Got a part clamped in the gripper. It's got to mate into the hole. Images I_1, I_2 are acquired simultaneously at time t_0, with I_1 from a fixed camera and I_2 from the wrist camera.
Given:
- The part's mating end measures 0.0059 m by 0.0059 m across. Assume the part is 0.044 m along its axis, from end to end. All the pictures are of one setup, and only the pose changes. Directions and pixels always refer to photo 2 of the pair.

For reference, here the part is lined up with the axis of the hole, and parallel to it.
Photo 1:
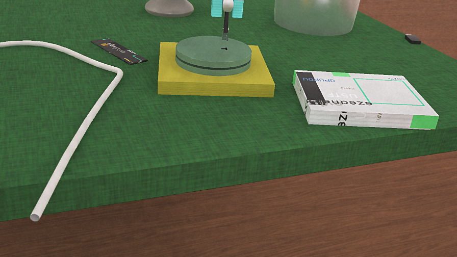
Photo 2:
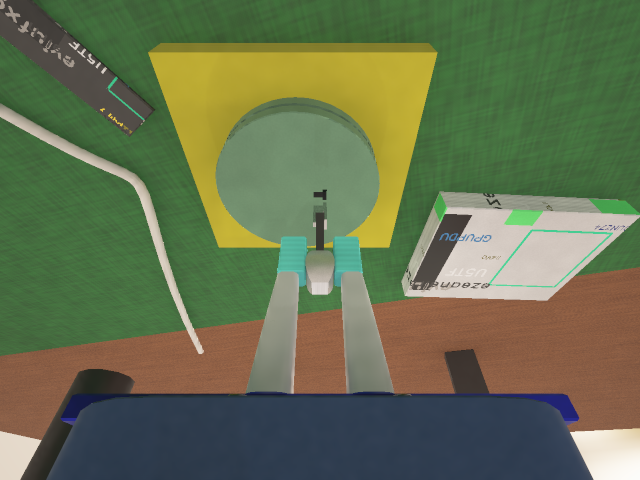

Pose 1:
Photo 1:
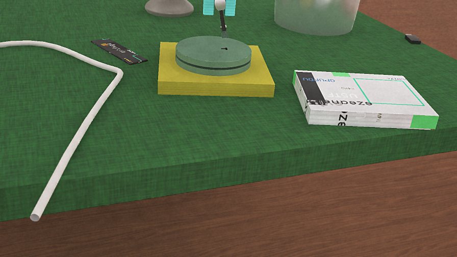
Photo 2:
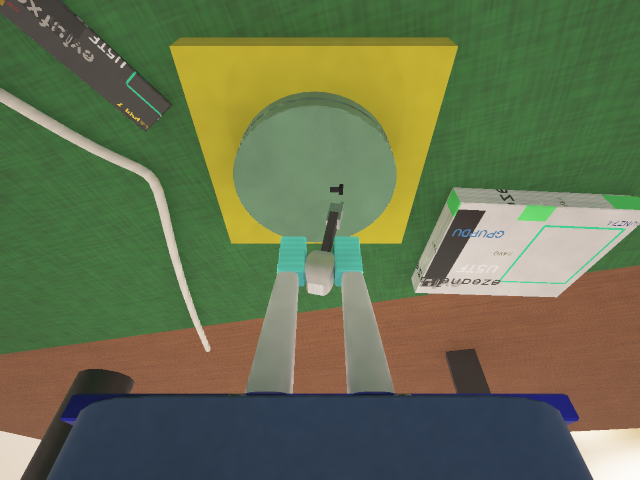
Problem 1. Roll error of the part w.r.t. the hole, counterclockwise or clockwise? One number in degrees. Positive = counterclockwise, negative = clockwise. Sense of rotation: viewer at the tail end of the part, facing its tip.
0
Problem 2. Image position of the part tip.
[337, 205]
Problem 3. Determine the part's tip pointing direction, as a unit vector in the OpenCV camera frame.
[0.21, -0.75, 0.63]

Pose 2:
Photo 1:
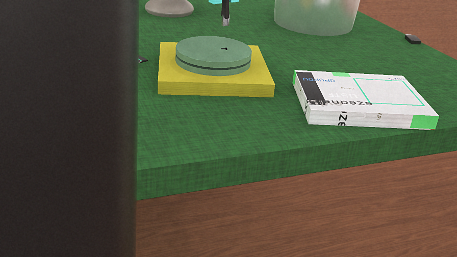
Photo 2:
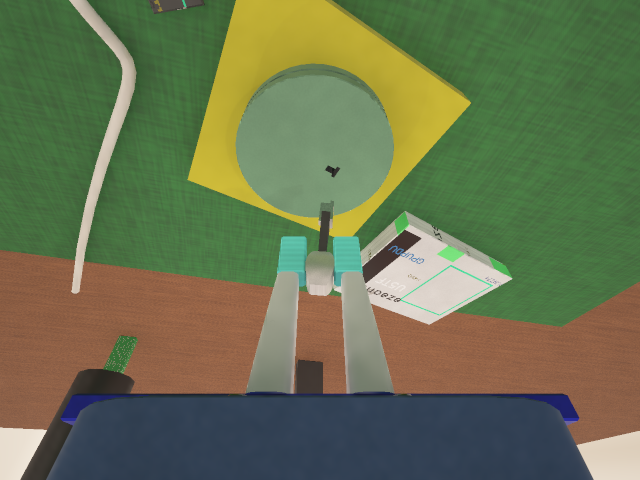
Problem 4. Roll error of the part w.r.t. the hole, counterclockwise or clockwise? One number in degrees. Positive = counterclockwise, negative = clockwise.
29
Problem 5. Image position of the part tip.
[327, 205]
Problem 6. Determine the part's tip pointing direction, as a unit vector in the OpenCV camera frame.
[0.09, -0.76, 0.64]

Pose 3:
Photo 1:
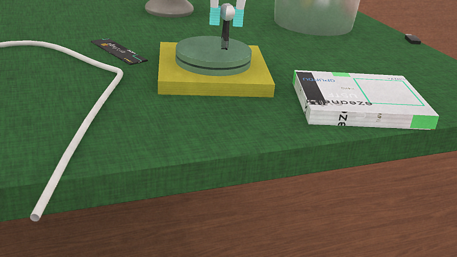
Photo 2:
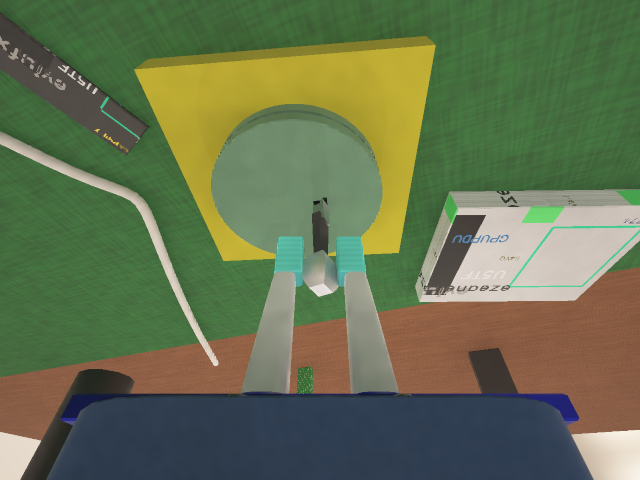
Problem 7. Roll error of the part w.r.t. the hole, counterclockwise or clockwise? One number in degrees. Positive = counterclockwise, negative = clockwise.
24
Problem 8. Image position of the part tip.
[320, 205]
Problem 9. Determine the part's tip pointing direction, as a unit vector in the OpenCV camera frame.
[-0.01, -0.76, 0.65]
